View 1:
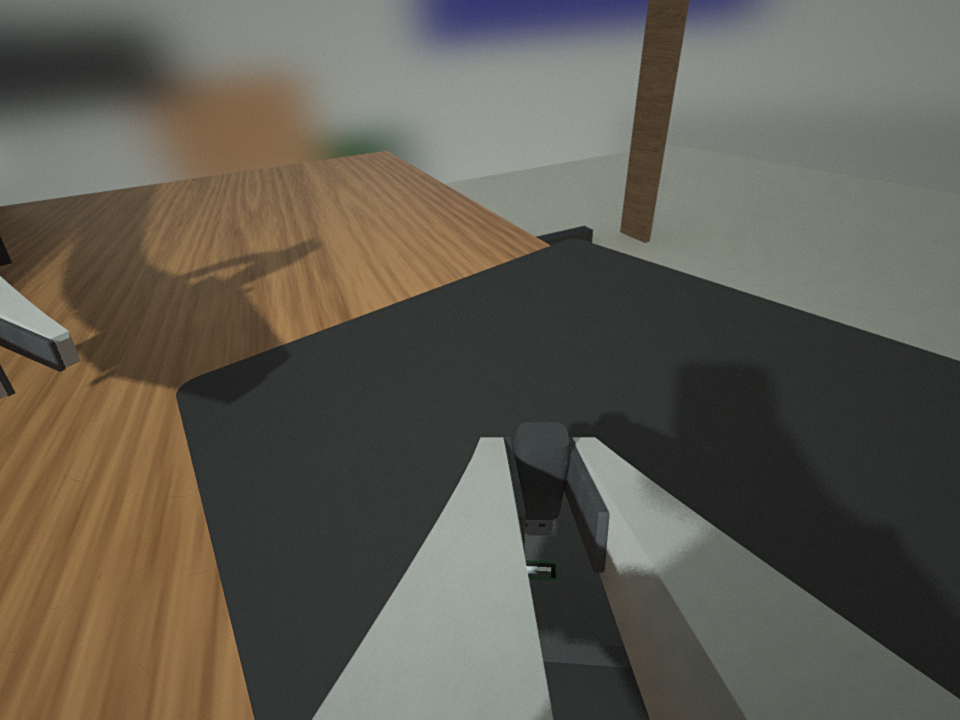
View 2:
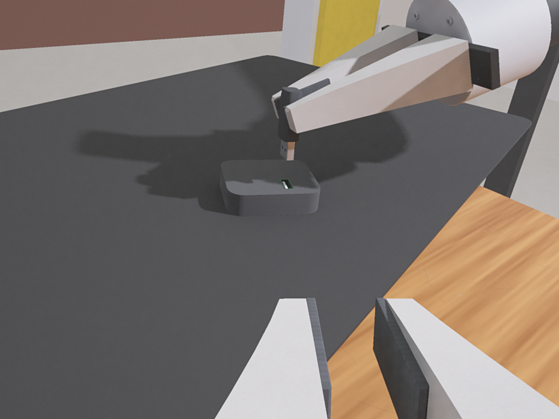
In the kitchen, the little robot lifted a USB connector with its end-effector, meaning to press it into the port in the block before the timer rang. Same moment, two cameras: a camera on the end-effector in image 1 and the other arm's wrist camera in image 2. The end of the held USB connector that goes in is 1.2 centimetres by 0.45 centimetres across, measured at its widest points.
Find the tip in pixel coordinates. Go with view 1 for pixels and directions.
[531, 529]

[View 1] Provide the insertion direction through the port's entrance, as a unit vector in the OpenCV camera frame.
[0.07, 0.81, 0.58]

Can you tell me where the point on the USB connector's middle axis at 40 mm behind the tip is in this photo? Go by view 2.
[291, 92]

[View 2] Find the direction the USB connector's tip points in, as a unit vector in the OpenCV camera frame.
[-0.07, 0.90, 0.43]

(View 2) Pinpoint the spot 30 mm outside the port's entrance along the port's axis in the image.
[291, 139]

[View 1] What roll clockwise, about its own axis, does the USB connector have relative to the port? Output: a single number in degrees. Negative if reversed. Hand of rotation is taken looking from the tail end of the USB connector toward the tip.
-6

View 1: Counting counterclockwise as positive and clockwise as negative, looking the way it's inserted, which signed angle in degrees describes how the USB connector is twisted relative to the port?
6°

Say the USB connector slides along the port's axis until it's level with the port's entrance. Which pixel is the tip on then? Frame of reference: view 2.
[283, 185]

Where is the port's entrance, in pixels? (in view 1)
[536, 570]

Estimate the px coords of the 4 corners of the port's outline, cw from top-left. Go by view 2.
[280, 179], [288, 179], [292, 188], [285, 188]

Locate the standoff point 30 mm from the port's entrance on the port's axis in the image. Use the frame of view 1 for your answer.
[537, 515]

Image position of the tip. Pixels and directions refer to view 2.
[286, 157]

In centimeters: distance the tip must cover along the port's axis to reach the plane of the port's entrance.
1.93 cm

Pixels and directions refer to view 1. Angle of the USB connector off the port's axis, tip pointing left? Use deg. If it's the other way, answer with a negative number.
+4

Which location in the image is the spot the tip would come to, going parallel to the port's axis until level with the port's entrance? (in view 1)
[530, 563]

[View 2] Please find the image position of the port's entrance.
[286, 183]

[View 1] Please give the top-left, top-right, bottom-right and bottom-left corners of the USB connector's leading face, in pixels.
[511, 523], [549, 523], [551, 536], [512, 536]

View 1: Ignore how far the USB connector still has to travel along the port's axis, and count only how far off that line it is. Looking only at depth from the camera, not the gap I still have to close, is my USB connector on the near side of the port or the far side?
It's on the far side.

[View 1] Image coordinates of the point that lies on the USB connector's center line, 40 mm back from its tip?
[542, 438]
